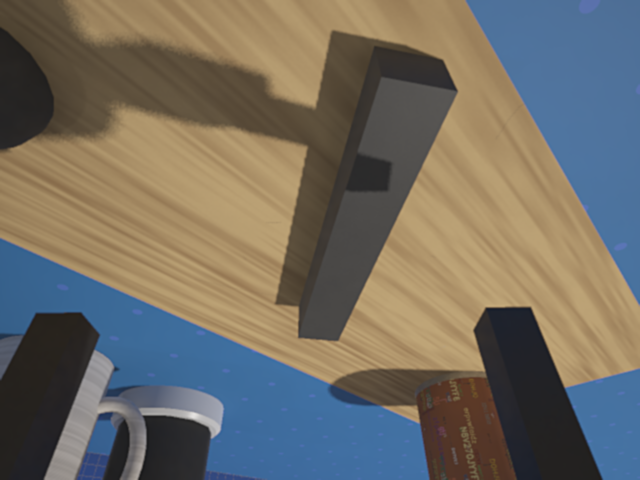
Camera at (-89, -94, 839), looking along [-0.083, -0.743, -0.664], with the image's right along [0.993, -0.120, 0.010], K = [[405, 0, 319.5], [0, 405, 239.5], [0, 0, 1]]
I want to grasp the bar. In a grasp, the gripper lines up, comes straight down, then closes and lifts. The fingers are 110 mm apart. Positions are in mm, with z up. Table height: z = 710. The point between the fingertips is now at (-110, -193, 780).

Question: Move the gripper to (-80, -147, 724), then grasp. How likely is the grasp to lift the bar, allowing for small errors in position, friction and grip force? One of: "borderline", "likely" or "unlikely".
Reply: borderline
